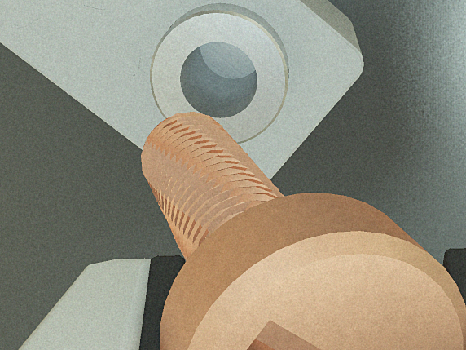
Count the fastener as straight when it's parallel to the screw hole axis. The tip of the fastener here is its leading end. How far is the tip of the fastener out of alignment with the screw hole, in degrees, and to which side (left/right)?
19 degrees, left
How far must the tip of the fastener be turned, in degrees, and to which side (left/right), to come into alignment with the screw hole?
19 degrees, right
